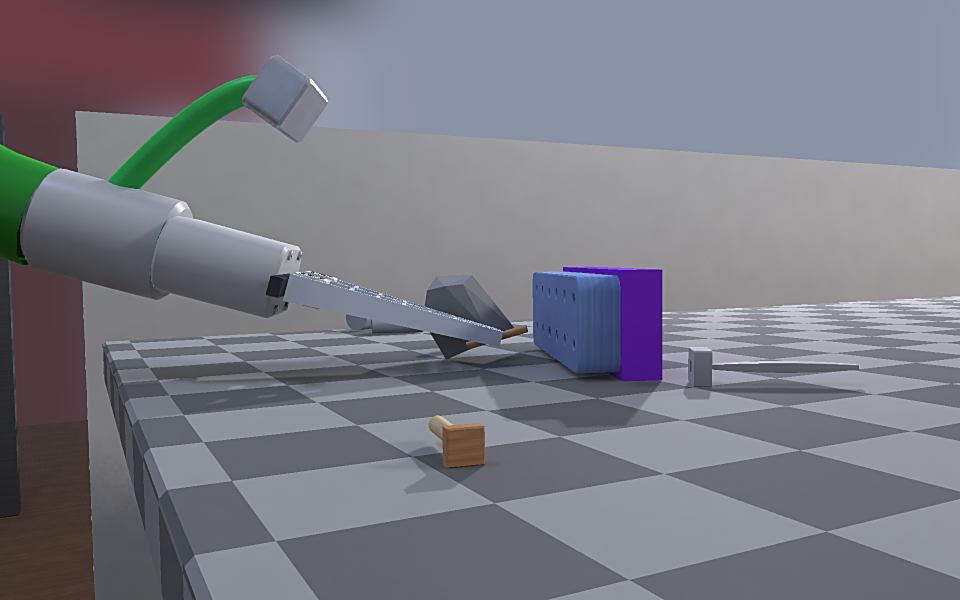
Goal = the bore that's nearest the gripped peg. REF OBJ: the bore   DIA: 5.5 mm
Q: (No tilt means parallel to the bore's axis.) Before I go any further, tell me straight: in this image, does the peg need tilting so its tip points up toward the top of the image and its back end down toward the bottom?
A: No
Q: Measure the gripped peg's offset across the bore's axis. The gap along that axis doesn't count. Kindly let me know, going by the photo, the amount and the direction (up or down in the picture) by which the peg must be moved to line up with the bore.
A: Down, 4.4 mm
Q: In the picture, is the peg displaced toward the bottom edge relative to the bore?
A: No
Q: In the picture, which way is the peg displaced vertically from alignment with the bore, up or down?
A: Up
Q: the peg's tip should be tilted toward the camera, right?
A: no
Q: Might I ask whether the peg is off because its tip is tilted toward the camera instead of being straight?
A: Yes
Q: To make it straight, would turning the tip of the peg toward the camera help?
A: No
